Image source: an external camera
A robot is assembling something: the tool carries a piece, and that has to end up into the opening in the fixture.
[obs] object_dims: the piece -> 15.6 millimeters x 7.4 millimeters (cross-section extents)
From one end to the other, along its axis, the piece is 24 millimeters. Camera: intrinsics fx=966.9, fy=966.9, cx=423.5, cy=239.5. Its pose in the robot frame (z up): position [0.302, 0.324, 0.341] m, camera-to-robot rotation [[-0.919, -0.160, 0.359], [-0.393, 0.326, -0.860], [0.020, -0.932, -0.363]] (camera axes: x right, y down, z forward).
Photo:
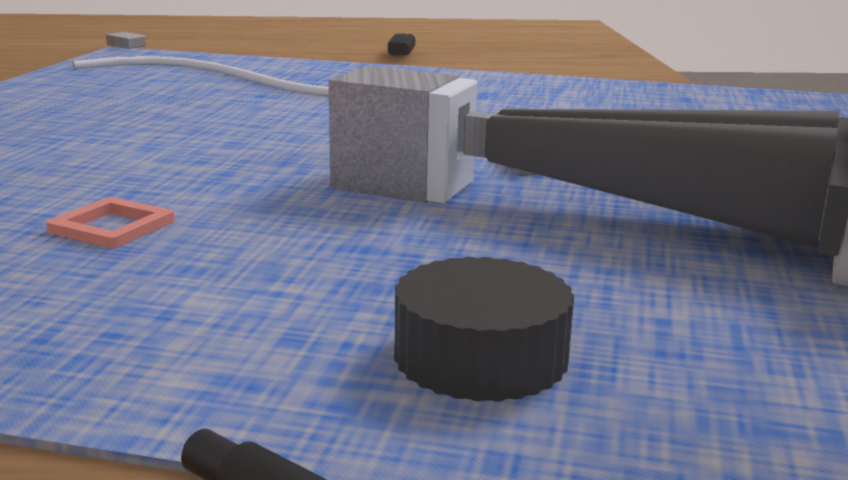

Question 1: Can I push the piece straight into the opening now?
Yes. It's lined up and straight, so push it straight in.

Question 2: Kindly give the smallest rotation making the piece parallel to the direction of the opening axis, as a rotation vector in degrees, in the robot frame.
[0, 0, 0]

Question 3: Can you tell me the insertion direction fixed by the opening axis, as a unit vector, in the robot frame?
[1.00, 0.00, 0.00]

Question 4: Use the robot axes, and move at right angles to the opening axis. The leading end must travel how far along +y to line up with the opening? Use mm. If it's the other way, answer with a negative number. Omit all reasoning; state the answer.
-1

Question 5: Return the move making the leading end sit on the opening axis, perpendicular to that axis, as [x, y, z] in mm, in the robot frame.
[0.0, -1.0, 0.4]

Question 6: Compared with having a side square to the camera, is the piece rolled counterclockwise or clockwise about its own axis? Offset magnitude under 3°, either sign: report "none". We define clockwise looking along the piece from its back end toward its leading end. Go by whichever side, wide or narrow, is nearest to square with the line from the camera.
counterclockwise
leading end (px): (466, 132)
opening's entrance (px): (463, 130)
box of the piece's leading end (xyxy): [462, 113, 469, 152]
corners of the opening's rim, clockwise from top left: (458, 108), (470, 101), (468, 152), (456, 160)
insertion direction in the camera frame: [-0.92, -0.16, 0.36]
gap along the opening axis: 2 mm
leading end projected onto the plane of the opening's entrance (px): (462, 132)
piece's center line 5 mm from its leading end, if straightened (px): (478, 134)
